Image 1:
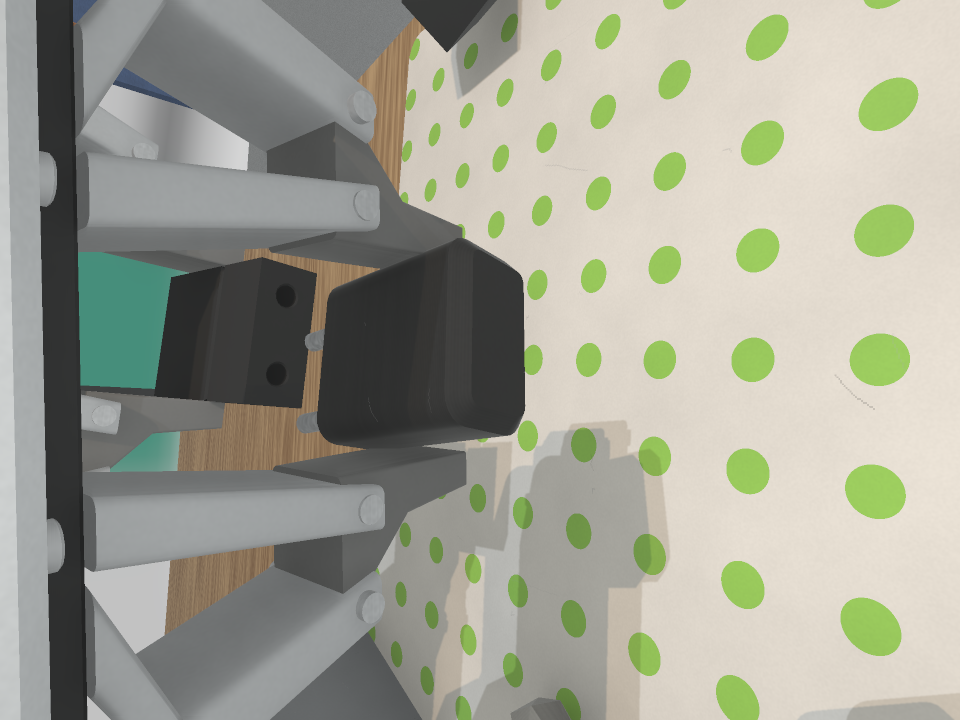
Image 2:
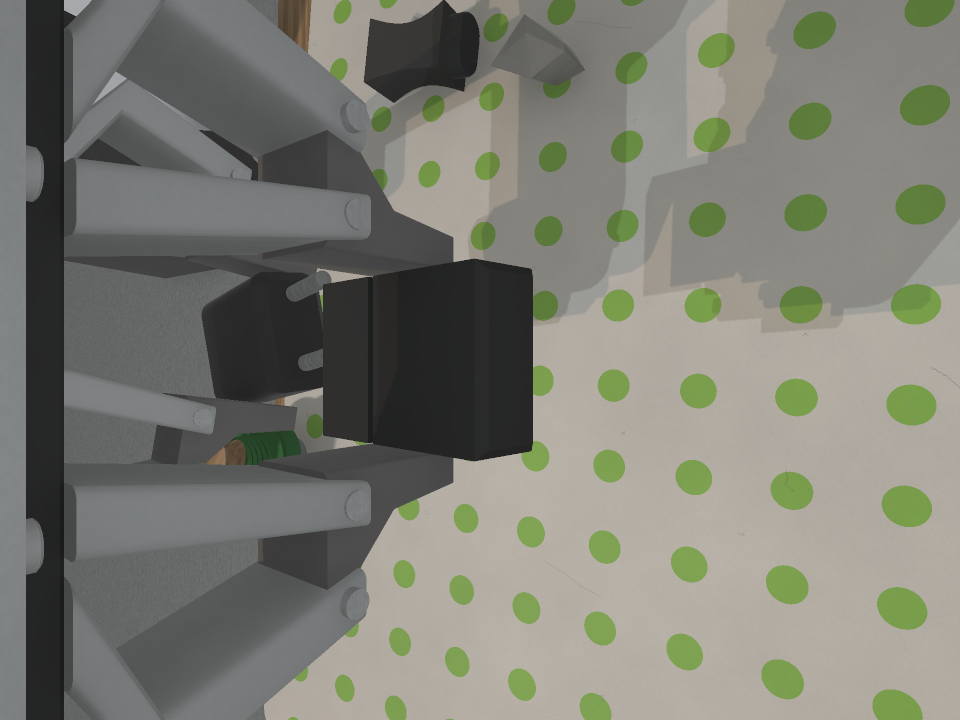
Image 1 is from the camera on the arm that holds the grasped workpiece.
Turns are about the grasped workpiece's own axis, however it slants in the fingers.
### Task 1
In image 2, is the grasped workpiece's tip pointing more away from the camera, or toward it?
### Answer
toward
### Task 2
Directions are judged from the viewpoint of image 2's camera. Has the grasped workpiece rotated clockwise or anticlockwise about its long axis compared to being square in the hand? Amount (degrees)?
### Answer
14° anticlockwise
